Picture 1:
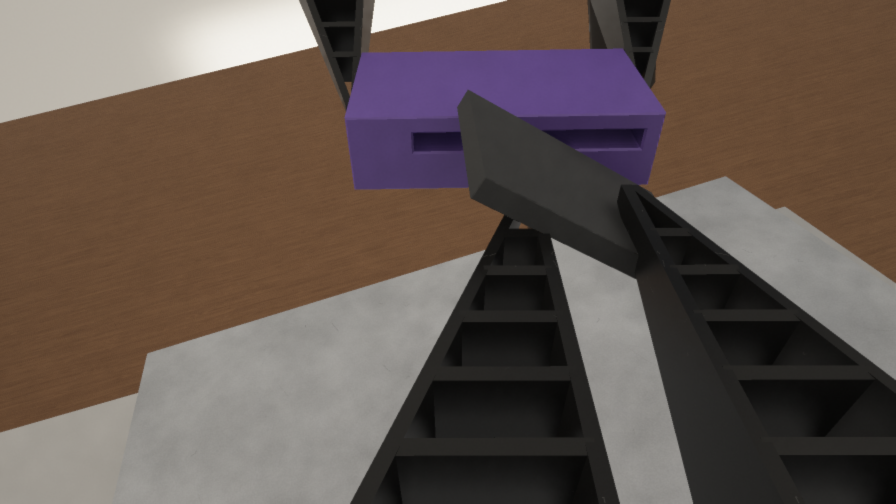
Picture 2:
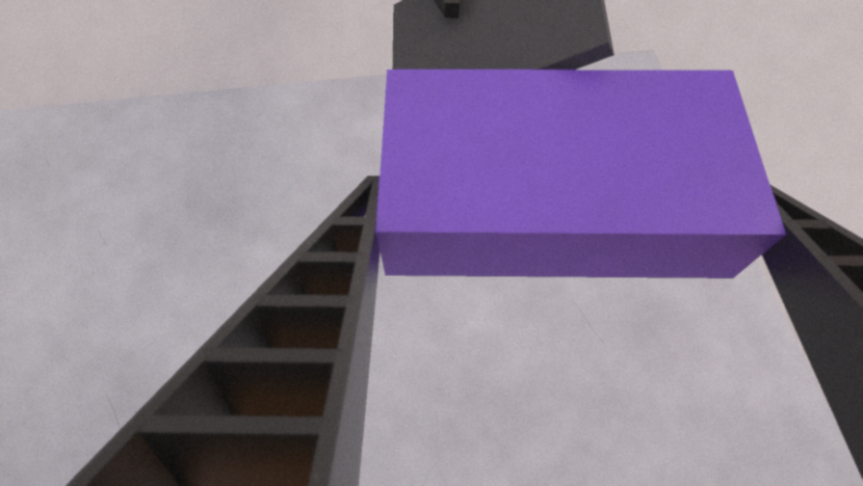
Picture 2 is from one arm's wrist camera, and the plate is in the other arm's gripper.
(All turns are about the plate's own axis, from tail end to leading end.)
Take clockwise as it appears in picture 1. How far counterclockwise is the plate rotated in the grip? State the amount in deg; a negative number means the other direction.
-31
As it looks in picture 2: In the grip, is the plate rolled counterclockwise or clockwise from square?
counterclockwise
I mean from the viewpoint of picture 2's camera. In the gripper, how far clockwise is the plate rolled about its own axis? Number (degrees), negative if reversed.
-31
